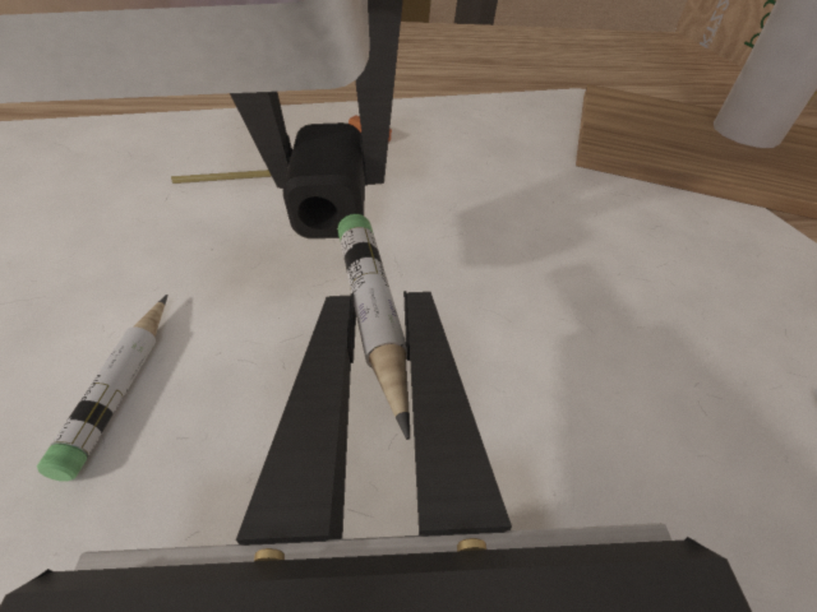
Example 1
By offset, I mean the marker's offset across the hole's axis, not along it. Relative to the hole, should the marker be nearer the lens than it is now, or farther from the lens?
Farther
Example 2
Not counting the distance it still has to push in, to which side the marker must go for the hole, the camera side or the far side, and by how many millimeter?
To the far side, 4.6 mm.
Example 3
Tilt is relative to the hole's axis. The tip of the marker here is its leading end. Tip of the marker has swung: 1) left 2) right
1
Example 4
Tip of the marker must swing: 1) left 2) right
2
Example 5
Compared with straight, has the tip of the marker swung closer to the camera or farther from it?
farther
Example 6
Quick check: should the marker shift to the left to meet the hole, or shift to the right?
It should shift to the left.
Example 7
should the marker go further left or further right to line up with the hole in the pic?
further left
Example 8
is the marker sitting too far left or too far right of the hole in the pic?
too far right
